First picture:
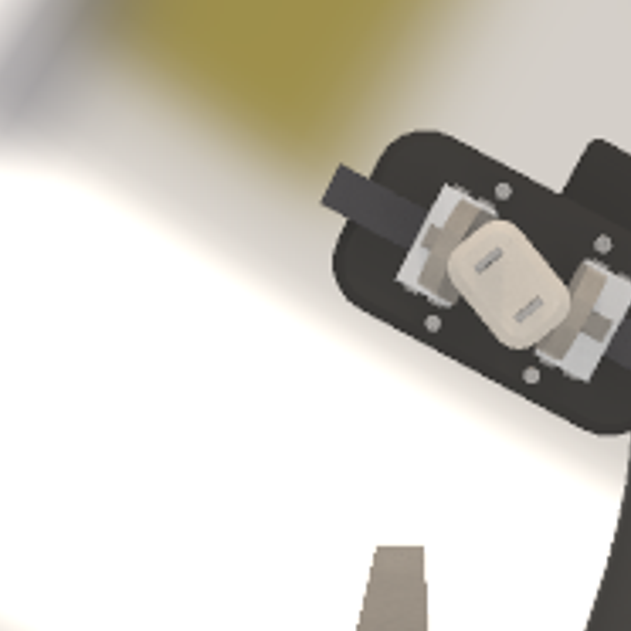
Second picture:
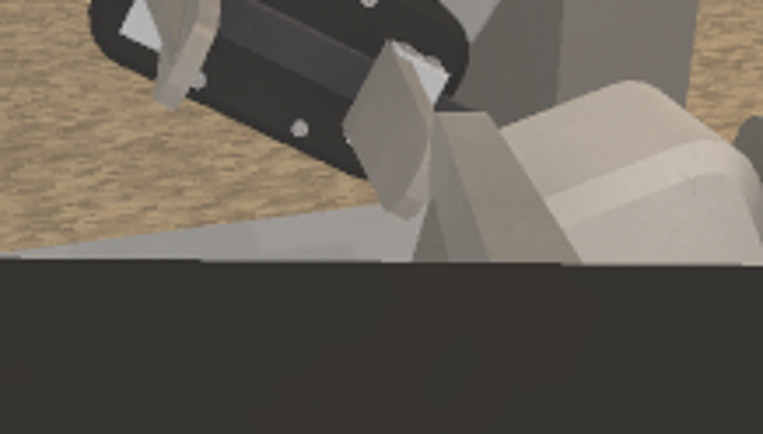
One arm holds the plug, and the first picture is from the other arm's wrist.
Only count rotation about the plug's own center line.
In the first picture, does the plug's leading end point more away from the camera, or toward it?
Toward
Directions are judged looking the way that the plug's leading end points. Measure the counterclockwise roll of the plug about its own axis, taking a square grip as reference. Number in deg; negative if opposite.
22.4
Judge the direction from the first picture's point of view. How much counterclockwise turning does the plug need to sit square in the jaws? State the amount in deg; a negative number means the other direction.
22.4
